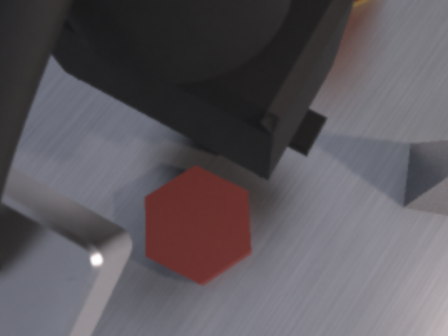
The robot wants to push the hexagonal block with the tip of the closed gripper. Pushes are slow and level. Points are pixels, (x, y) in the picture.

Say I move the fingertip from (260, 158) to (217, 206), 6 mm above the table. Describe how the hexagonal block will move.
It slides along with almost no turn.
